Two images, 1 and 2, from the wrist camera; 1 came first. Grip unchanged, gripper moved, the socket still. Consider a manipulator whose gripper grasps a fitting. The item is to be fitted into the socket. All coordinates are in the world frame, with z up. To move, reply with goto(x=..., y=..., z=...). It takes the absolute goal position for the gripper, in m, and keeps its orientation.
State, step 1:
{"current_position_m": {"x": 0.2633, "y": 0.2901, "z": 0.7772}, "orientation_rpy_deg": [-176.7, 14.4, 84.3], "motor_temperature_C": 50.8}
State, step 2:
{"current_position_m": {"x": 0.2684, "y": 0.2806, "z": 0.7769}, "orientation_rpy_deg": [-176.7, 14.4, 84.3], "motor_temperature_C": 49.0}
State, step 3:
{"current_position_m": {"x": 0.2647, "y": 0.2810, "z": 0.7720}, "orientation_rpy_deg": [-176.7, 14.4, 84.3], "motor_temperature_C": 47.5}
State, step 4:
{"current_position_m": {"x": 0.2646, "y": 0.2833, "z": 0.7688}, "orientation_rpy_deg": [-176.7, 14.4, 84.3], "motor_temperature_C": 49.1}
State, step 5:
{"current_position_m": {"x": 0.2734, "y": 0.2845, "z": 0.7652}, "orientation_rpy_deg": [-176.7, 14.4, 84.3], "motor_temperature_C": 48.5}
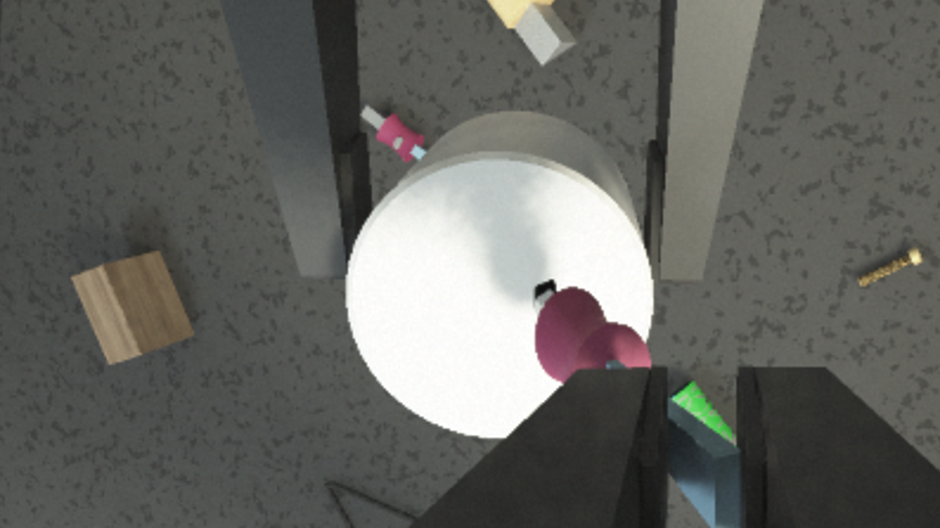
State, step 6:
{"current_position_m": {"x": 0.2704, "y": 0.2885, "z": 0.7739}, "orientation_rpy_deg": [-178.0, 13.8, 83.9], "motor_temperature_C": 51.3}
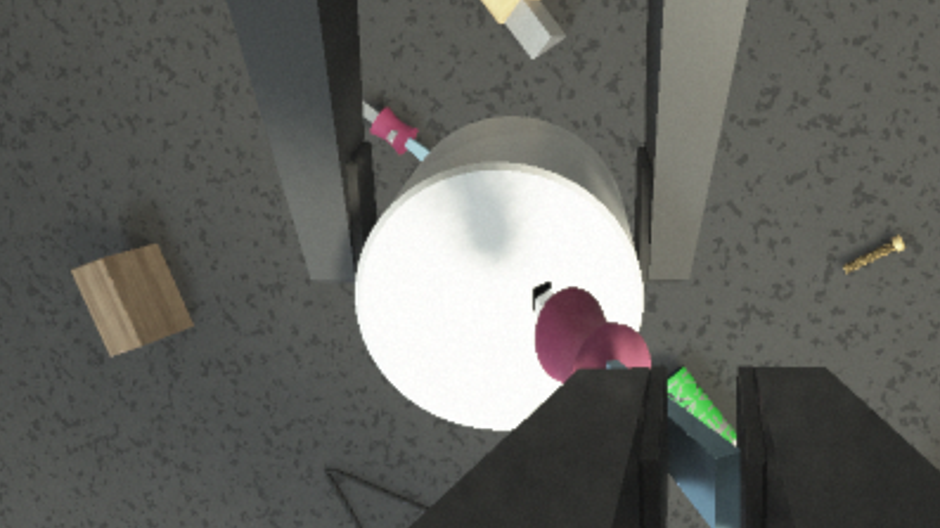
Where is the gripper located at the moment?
{"x": 0.2704, "y": 0.2885, "z": 0.7739}
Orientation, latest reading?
[-178.0, 13.8, 83.9]
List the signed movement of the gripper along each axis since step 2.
{"x": 0.0020, "y": 0.0079, "z": -0.0030}
